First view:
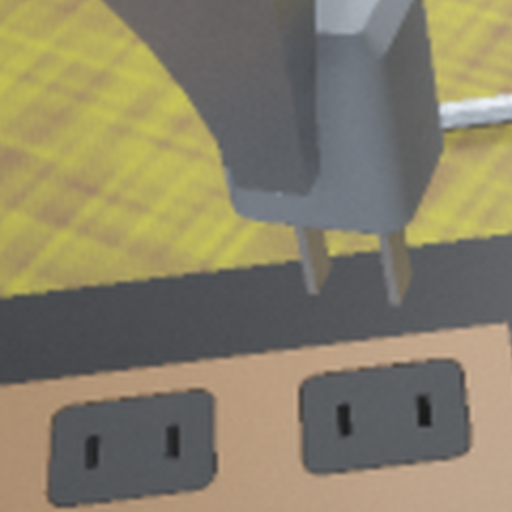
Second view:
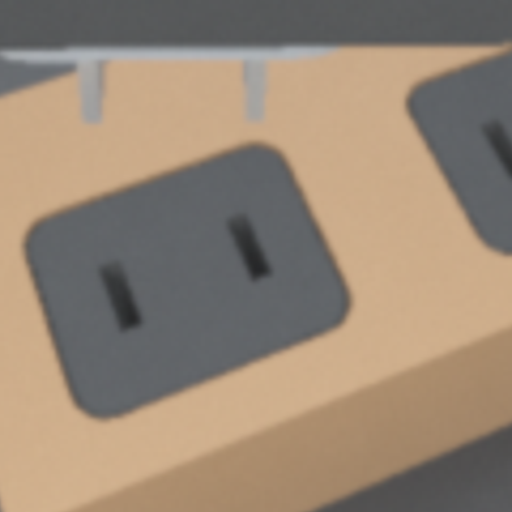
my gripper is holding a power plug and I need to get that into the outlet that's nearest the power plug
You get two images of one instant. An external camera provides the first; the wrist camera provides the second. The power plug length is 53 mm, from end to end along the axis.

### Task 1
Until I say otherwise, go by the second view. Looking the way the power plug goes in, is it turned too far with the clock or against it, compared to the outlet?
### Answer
With it
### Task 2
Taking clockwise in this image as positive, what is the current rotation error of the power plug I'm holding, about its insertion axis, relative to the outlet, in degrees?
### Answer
+20.7°
